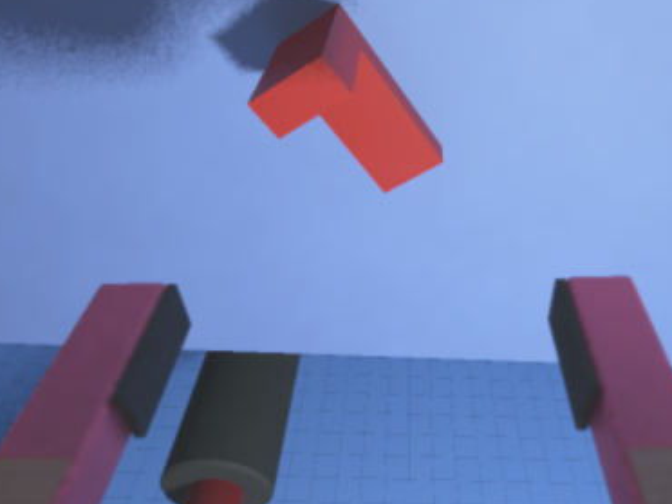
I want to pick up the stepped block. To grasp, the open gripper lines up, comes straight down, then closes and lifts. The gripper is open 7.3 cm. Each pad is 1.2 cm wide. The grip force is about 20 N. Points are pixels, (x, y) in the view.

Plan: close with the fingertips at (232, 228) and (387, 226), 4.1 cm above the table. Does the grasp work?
No
